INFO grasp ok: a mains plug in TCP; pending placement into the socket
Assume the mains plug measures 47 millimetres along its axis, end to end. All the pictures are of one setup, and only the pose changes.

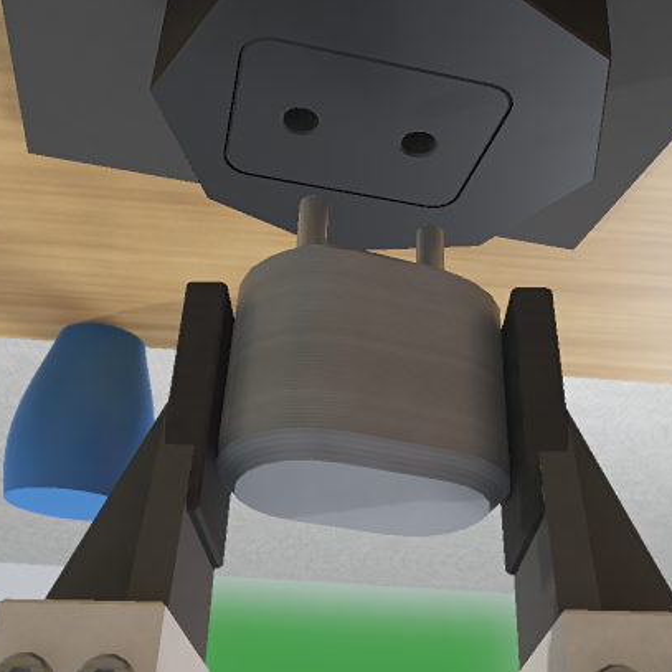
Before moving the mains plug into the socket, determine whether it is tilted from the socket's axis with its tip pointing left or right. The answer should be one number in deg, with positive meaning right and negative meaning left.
-0.7
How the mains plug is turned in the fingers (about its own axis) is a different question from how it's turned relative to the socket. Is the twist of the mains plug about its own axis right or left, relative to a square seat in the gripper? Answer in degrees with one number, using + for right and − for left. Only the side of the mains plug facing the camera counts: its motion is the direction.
18.9
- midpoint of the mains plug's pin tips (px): (373, 217)
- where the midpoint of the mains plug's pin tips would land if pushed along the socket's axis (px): (376, 152)

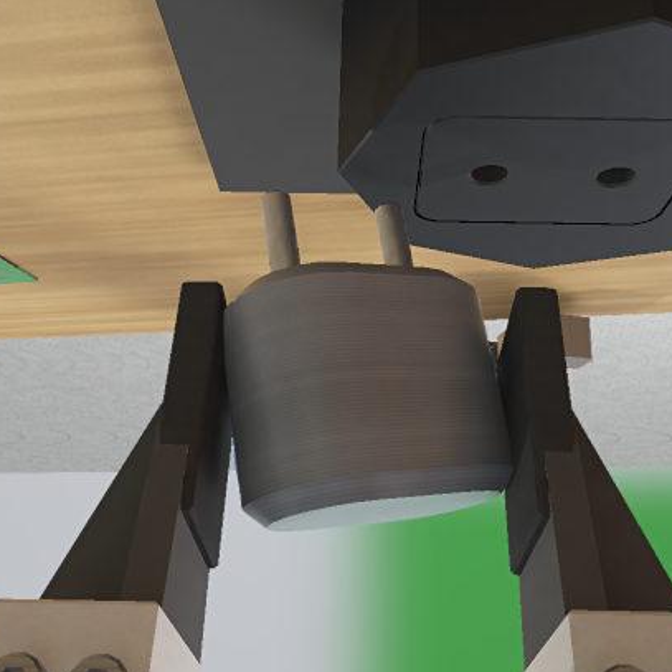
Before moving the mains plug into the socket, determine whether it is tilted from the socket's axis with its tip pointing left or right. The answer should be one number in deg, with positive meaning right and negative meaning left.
-10.5
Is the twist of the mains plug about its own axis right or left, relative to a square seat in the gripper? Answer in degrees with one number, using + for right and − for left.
27.7
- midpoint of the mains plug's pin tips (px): (333, 201)
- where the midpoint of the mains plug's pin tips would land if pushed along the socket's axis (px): (334, 175)

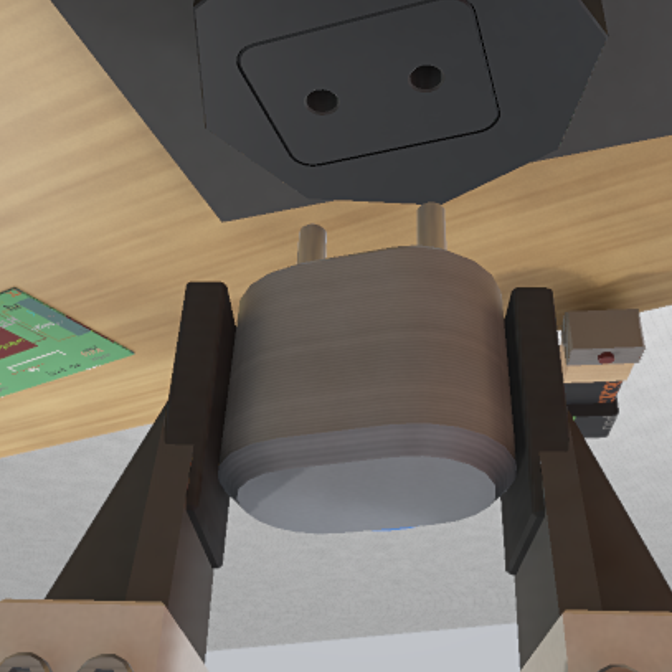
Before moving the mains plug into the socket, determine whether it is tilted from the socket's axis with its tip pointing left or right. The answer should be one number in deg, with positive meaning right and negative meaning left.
1.5
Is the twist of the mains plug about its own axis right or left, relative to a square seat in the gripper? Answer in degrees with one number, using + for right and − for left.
-16.6
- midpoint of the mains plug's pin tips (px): (370, 220)
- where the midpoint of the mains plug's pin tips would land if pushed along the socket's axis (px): (369, 79)

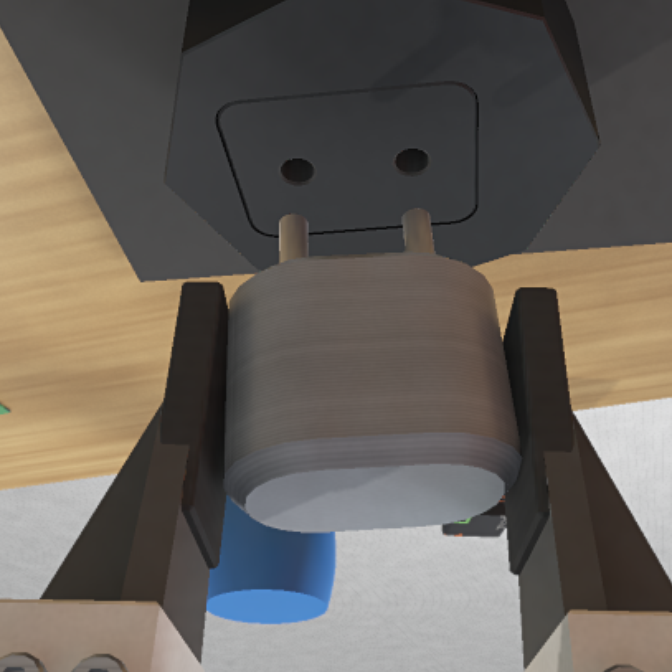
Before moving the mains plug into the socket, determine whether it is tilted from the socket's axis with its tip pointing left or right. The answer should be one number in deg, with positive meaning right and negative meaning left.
-3.1
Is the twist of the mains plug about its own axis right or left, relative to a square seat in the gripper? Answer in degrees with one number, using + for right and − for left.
0.0
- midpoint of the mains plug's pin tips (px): (354, 218)
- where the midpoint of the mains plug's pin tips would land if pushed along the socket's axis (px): (354, 159)

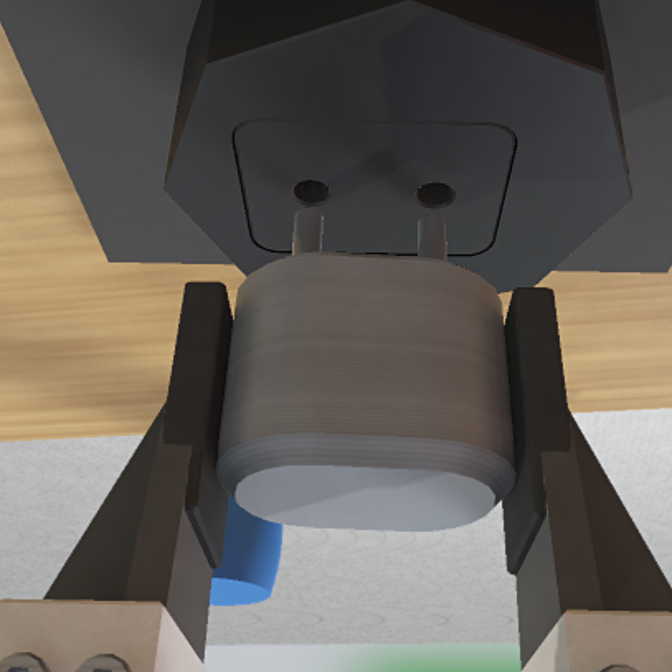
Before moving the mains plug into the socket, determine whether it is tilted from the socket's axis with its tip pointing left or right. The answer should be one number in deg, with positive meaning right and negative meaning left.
-0.1
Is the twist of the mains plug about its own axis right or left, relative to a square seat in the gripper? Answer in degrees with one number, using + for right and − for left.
3.5
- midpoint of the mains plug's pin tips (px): (370, 218)
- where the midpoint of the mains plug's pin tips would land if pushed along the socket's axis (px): (370, 205)

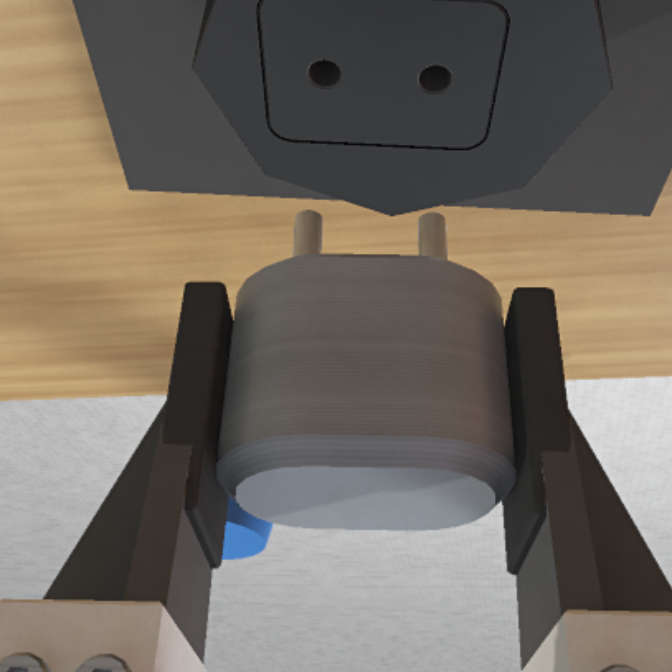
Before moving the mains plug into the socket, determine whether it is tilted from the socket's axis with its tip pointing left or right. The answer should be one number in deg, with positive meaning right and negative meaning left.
-1.6
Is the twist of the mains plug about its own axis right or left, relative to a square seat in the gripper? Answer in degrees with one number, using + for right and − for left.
0.0
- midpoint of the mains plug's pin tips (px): (370, 218)
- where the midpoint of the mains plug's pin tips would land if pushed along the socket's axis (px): (377, 88)

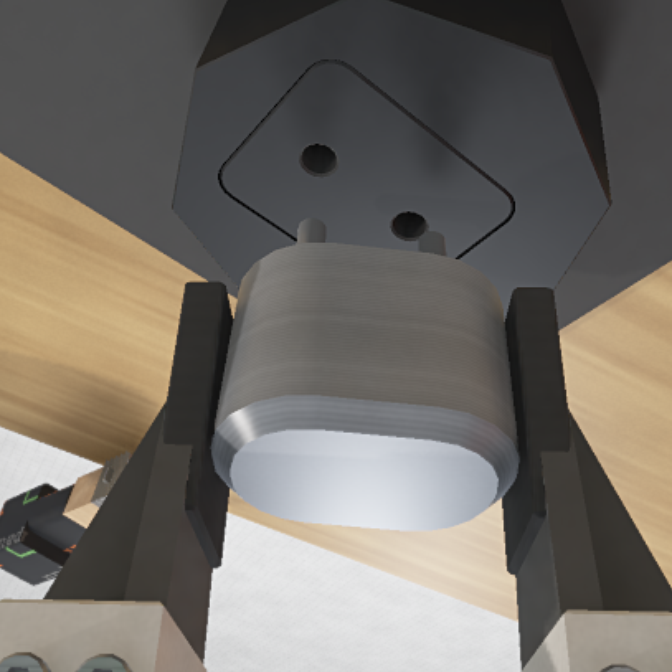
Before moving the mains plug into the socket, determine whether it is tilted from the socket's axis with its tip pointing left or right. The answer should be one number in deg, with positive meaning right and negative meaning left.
-4.9
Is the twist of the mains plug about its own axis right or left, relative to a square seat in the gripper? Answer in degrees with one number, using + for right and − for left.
6.2
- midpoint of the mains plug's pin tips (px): (372, 233)
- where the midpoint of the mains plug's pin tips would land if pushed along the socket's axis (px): (376, 207)

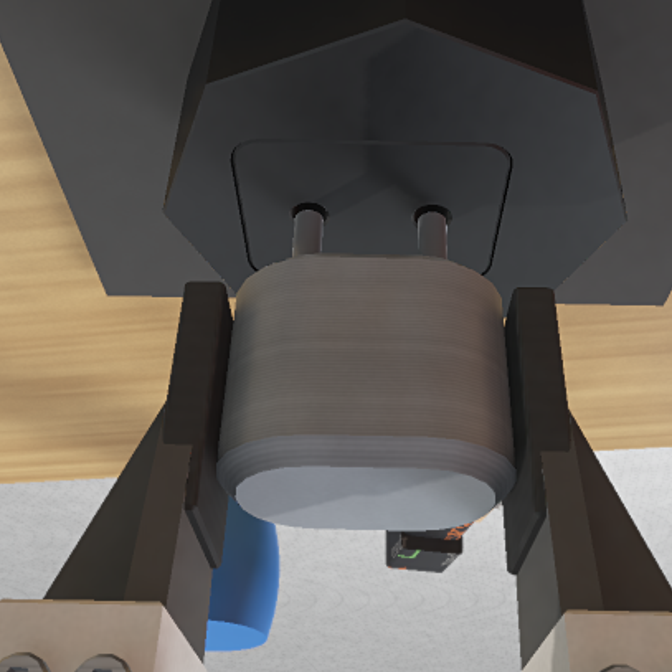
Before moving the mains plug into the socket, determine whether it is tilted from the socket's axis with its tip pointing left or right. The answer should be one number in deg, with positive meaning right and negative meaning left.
0.0
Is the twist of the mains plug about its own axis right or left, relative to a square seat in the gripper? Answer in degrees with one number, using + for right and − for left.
0.0
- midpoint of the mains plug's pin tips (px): (370, 218)
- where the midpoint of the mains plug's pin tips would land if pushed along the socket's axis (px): (370, 217)
